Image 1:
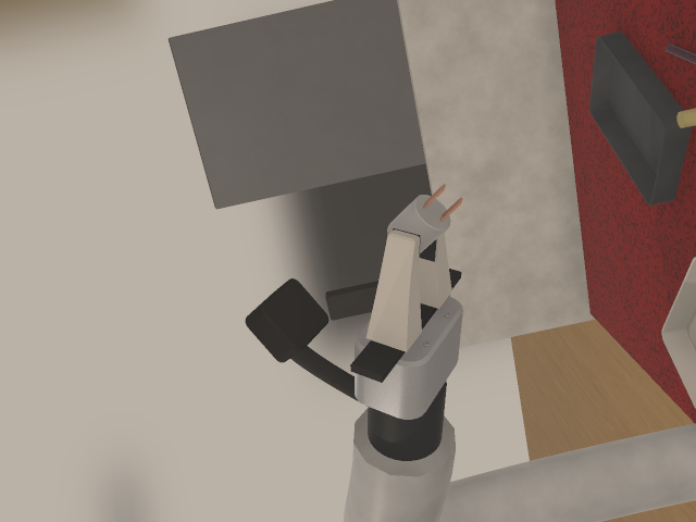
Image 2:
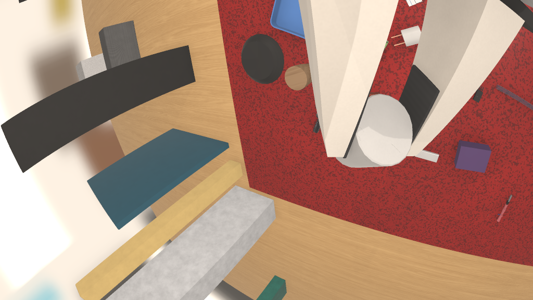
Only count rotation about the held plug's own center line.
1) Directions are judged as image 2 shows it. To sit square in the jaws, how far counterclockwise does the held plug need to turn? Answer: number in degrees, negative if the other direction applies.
12.6
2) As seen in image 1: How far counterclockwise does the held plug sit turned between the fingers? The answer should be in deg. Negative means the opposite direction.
12.6
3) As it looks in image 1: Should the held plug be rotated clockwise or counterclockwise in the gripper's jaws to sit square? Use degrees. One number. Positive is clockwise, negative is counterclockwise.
12.6
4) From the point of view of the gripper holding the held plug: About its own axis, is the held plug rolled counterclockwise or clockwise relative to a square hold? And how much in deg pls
clockwise, 12.6 degrees
